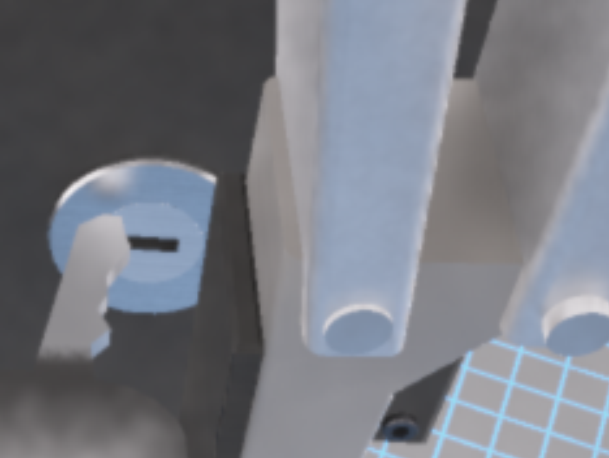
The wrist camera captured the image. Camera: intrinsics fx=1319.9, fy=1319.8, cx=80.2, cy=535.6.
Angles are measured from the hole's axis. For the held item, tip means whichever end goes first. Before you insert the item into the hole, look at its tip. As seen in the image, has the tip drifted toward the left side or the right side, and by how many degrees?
The right side, 7 degrees

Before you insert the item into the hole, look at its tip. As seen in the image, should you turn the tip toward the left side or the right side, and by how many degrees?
The left side, 7 degrees

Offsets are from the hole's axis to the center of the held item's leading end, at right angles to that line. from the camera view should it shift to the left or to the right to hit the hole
to the right

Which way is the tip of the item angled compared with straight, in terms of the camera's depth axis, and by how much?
Away from the camera, 10°

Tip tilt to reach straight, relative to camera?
10° toward the camera.

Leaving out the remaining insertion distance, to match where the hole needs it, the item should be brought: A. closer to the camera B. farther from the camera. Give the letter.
B

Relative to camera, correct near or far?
Far
